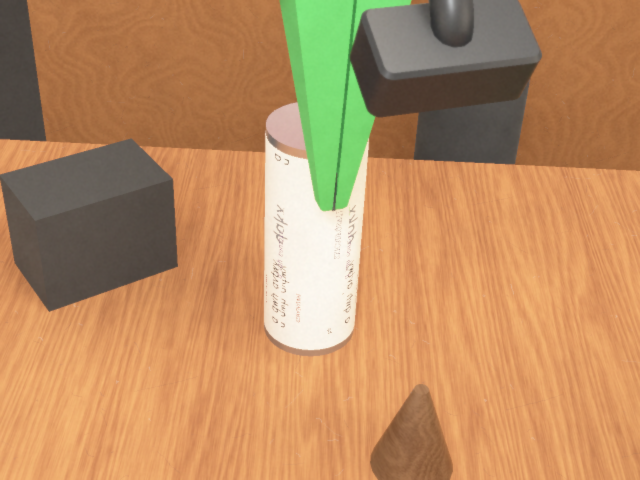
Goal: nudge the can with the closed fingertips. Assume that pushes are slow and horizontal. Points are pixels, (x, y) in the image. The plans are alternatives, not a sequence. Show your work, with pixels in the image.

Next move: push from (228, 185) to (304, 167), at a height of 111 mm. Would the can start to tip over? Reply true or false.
Center of mass: (313, 232)
The push is 111 mm up, and the edge of the base is 26 mm past the center of mass.
Tipping takes table friction over about 0.2, and most tables have more.
Answer: true

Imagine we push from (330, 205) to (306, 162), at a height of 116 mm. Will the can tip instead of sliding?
Center of mass: (313, 232)
The push is 116 mm up, and the edge of the base is 26 mm past the center of mass.
Tipping takes table friction over about 0.2, and most tables have more.
Answer: Yes.
